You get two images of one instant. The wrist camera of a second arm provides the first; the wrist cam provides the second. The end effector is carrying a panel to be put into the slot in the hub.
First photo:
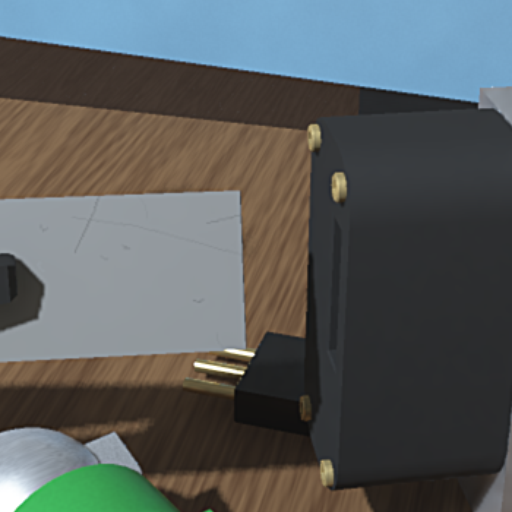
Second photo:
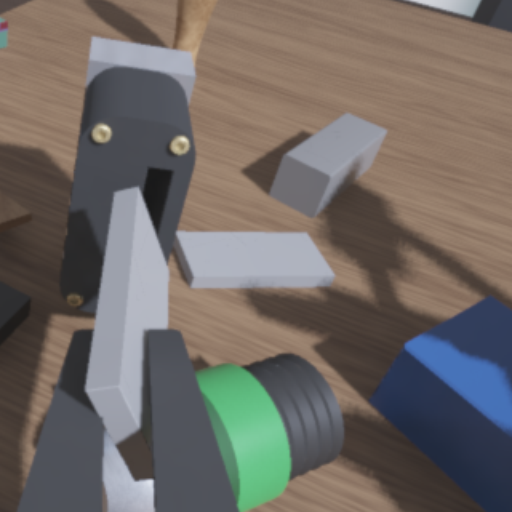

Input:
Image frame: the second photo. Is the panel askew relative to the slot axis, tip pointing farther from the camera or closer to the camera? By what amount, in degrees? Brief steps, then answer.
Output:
If it were straight, the panel would be seen about 38° from end-on
It's seen about 37° from end-on
Its rear end leans 38 - 37 = 1° closer to the camera, so its tip points farther from the camera
Final answer: farther, 1°

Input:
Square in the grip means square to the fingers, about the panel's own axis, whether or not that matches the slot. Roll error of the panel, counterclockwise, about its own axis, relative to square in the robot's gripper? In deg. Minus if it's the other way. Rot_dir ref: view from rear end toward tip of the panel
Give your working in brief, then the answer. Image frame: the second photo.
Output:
Across its tip, its midline runs from (131, 234) to (154, 229)
Square in the fingers, that would run from (131, 231) to (154, 232)
So it's rolled about 18° counterclockwise
Final answer: 18

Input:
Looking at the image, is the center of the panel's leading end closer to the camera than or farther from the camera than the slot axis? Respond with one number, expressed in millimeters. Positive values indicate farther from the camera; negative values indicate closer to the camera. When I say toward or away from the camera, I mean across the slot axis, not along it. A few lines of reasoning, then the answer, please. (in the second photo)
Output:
The second photo: tip at (142, 232), slot at (150, 211)
The first photo: tip at (242, 269), slot at (333, 293)
Let g be the gap along the axis, d the offset away from the second photo's camera, and s the offset to the right in the second photo
s ≈ -2.3 mm
In the second photo it looks 5.2 mm out along the axis: 0.59 g + 0.81 d + 0.01 s = 5.2
In the first photo it looks 15.8 mm out along the axis: 0.98 g + 0.07 d - 0.19 s = 15.8
Solving: g = 16.1 mm, d = -5.2 mm
Final answer: -5.2

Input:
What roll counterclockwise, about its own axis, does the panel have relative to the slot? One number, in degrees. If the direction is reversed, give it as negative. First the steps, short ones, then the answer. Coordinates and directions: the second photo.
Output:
Across its tip, its midline runs from (131, 234) to (154, 229)
Matched to the slot, that would run from (131, 230) to (154, 234)
So it's rolled about 27° counterclockwise
Final answer: 27

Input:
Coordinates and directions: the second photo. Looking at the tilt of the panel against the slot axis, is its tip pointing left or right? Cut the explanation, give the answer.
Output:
right

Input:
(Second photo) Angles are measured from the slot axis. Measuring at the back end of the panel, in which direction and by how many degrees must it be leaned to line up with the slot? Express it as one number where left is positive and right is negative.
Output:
-4°
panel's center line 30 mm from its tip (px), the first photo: (71, 276)
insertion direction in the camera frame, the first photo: [0.98, -0.06, 0.17]
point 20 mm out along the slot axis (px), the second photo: (152, 256)
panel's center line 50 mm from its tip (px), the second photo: (131, 387)
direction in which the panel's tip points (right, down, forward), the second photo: [0.08, -0.59, 0.80]
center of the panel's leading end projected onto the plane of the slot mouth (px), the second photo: (141, 197)
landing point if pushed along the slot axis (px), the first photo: (330, 262)
